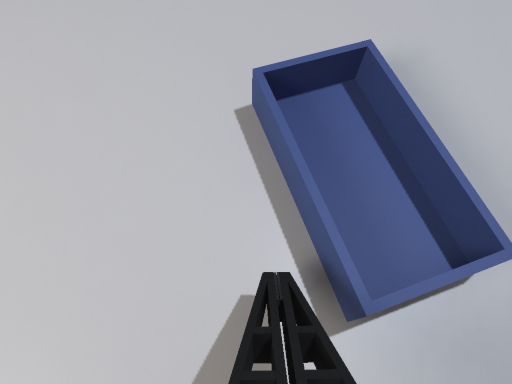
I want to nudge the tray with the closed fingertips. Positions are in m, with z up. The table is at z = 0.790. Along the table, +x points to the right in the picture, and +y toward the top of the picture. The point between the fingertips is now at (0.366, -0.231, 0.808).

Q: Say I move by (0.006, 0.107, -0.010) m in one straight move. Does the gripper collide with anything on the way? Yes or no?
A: Yes
